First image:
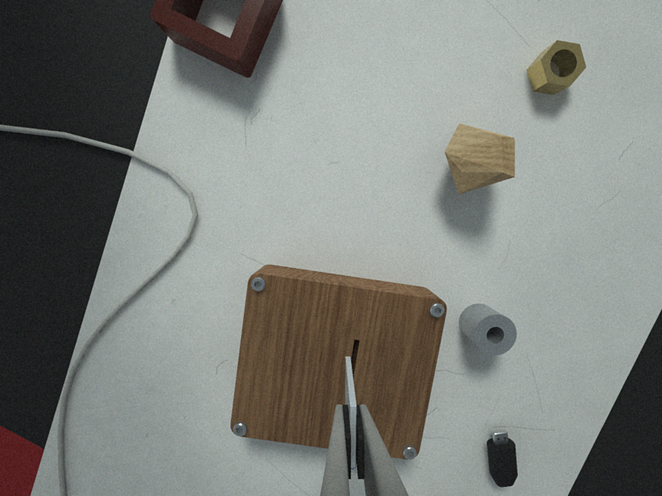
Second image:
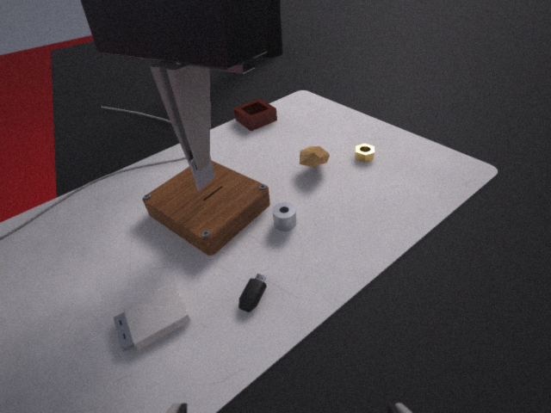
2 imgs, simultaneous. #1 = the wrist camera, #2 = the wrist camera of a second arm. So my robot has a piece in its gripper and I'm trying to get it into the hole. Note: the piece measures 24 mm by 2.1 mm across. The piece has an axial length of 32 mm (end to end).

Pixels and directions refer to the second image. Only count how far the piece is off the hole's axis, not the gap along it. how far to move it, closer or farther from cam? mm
closer, 1 mm
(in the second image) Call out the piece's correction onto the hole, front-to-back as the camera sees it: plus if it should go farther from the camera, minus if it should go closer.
-1 mm
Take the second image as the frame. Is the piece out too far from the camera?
Yes
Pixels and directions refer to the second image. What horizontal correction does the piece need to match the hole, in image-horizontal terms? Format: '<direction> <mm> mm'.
right 3 mm
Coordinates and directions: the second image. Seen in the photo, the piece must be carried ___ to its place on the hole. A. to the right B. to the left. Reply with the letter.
A
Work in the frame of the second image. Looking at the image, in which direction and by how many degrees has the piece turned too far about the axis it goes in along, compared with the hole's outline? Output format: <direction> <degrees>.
counterclockwise 8
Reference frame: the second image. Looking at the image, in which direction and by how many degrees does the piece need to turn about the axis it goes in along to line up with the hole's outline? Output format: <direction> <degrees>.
clockwise 8
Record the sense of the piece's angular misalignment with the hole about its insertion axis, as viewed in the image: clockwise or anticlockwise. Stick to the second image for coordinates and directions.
anticlockwise
